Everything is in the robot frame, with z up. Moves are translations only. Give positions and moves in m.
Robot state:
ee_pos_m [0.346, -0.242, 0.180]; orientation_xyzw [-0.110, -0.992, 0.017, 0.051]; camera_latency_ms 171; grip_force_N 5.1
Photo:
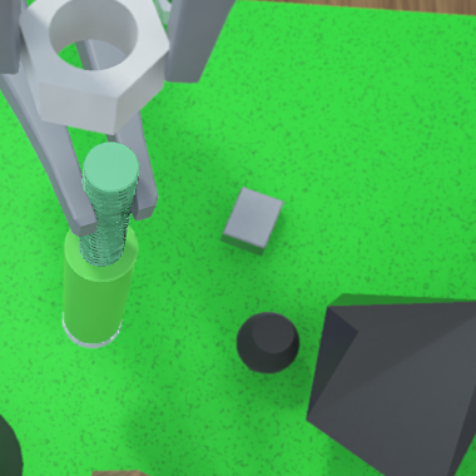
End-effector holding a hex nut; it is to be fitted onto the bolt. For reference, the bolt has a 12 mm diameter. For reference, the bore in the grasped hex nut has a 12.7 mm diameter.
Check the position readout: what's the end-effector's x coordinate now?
0.346 m

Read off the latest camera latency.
171 ms
